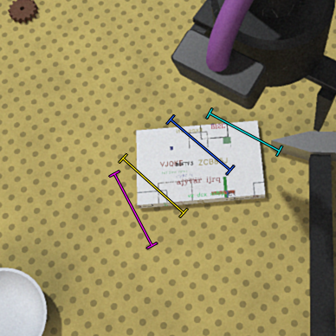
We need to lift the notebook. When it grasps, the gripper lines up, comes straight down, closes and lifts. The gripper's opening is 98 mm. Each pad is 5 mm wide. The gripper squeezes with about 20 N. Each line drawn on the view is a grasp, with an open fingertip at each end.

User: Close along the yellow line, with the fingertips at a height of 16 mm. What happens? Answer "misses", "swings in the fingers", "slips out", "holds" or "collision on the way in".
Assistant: misses
